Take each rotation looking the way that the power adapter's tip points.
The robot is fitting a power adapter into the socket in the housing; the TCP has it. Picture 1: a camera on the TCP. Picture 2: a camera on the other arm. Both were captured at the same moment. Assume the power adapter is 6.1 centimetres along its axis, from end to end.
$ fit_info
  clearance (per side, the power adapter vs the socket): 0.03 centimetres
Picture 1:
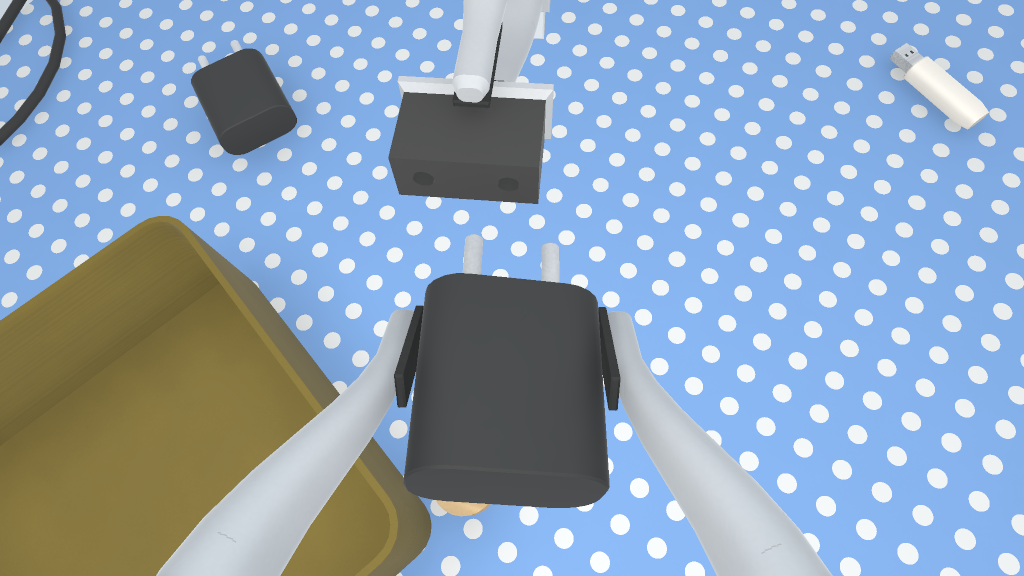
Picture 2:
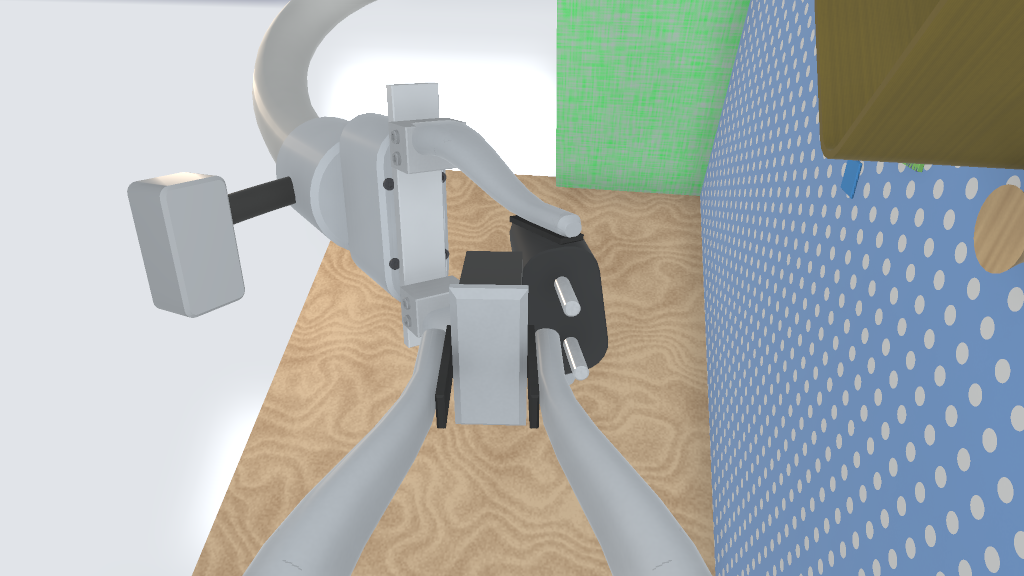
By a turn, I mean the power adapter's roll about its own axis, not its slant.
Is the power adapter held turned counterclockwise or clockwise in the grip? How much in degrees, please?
Clockwise, 9°
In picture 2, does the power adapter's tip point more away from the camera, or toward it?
Toward
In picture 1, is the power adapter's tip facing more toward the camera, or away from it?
Away
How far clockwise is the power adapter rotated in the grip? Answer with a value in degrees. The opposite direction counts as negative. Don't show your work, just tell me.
+9
